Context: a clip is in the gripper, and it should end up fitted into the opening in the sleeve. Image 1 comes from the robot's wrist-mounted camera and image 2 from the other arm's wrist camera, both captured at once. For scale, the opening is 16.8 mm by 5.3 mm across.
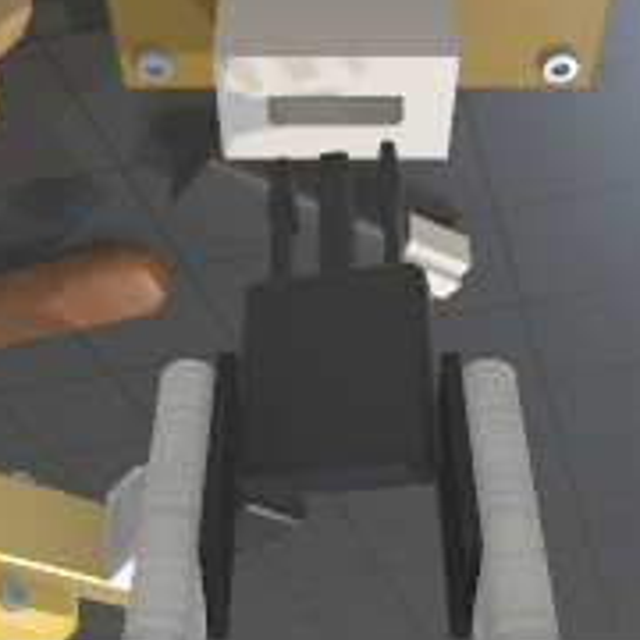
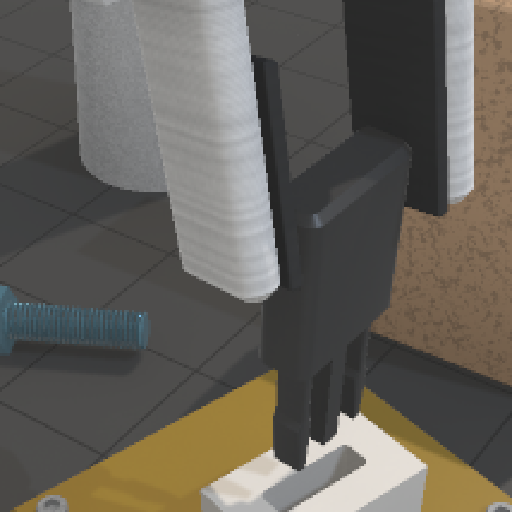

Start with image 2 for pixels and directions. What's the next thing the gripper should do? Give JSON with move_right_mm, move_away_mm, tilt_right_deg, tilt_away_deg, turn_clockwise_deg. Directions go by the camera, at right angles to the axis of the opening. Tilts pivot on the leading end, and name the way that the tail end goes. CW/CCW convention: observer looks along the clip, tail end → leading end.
{"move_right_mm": 0.0, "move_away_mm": -0.1, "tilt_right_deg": -2, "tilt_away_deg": 2, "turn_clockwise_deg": 13}
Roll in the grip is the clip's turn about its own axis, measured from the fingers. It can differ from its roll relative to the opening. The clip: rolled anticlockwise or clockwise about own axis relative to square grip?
Anticlockwise
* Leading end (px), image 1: [336, 161]
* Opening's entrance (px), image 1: [335, 110]
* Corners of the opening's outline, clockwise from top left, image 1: [267, 95], [404, 95], [402, 125], [268, 125]
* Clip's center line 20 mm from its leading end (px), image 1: [337, 302]
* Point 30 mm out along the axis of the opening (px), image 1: [337, 308]
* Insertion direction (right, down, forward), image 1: [0.00, -0.79, 0.61]
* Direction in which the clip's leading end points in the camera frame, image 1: [0.00, -0.82, 0.57]
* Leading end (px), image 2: [316, 434]
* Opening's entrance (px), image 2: [314, 478]
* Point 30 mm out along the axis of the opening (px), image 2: [322, 308]
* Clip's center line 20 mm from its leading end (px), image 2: [327, 321]
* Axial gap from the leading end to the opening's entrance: 0.9 cm
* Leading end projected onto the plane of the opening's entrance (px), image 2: [315, 477]
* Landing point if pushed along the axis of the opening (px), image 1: [336, 110]
